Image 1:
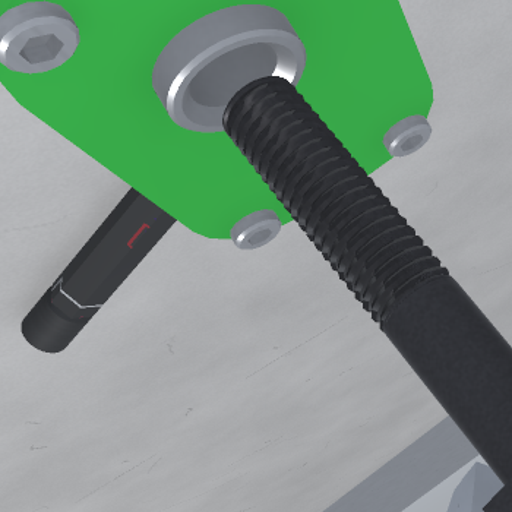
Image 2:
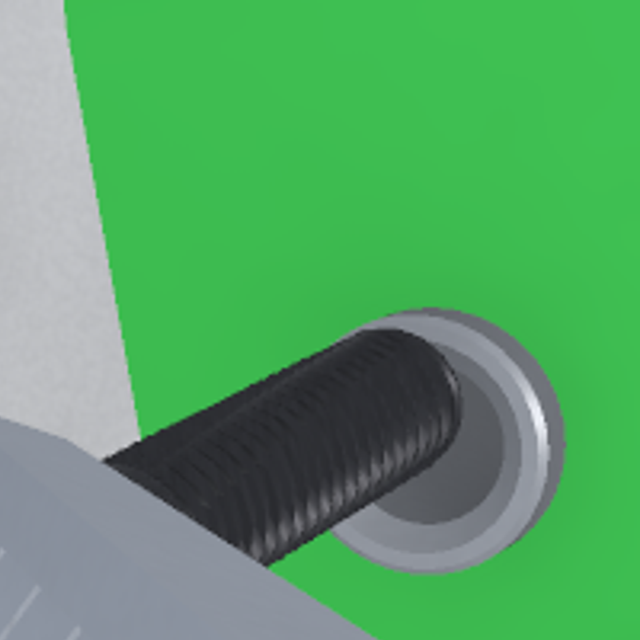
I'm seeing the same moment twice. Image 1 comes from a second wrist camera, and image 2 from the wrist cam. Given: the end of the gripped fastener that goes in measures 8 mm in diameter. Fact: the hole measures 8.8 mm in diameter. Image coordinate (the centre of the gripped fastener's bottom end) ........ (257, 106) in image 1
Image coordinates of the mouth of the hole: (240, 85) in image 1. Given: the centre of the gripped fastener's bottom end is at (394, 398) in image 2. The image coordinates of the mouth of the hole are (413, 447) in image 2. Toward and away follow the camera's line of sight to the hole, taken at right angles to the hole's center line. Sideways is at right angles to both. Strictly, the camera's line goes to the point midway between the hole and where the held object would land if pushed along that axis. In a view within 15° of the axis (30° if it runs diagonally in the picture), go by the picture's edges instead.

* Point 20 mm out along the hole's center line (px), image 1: (346, 260)
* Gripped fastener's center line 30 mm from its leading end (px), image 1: (444, 337)
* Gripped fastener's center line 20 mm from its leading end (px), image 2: (197, 508)
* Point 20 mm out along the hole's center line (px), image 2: (260, 520)
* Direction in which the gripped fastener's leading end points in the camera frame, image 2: [0.63, -0.25, 0.74]
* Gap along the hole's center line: 1.1 mm
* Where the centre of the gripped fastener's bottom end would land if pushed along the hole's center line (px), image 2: (401, 395)
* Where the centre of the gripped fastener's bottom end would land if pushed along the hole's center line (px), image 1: (252, 97)

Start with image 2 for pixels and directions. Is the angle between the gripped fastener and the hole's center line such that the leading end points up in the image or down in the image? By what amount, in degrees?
Up, 3 degrees

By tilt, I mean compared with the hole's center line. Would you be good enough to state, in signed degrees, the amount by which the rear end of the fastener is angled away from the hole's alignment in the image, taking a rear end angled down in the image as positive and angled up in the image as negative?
+3°

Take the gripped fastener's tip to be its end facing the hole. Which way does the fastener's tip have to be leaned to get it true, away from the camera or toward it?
Away

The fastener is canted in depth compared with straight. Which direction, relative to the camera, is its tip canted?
Toward the camera
